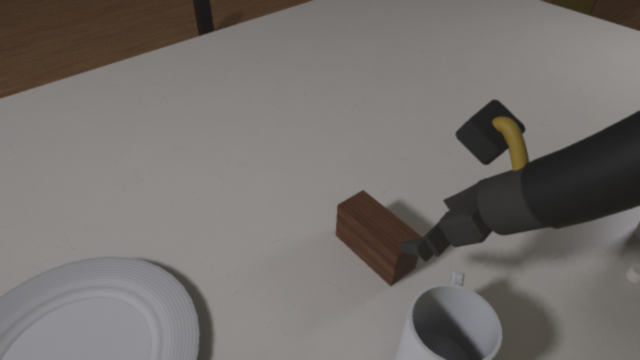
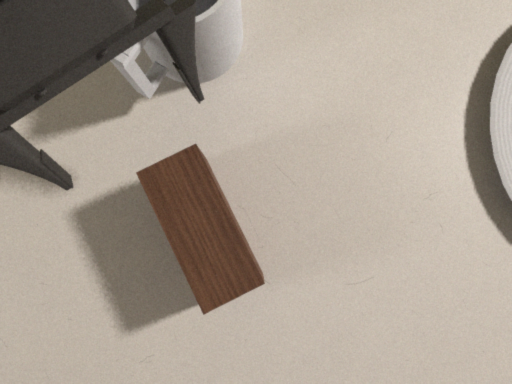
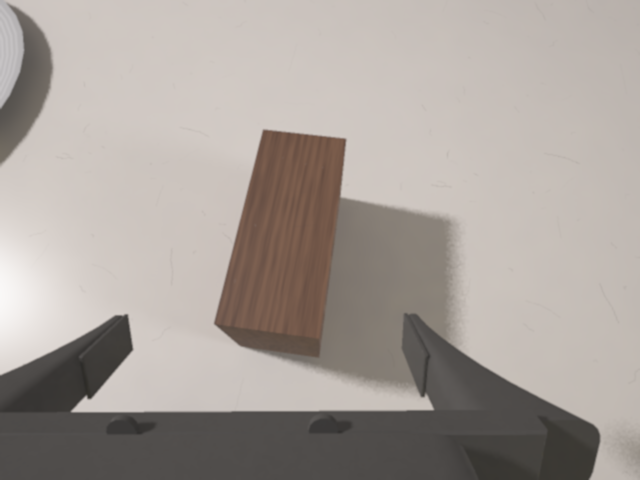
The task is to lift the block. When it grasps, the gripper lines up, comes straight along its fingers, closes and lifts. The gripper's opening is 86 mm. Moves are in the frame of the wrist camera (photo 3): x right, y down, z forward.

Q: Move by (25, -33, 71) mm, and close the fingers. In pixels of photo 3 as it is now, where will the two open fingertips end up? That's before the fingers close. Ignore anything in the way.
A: (250, 232) and (420, 231)

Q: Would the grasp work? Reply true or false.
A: false
